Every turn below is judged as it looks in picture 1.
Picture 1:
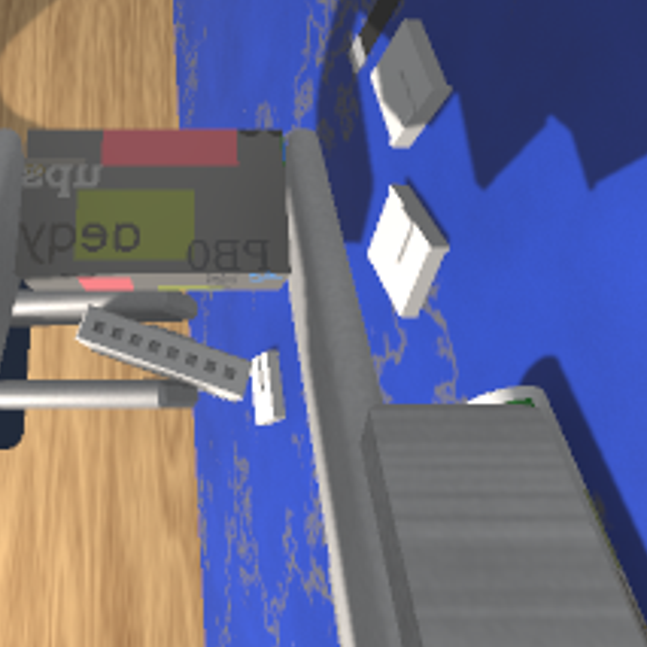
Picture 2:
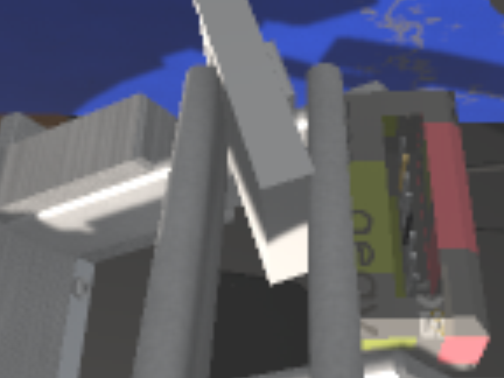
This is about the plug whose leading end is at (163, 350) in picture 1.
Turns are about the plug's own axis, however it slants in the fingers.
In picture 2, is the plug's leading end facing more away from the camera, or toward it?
away
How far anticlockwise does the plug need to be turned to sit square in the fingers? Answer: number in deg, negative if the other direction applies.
18.5
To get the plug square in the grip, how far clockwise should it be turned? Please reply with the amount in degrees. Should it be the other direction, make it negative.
-18.5
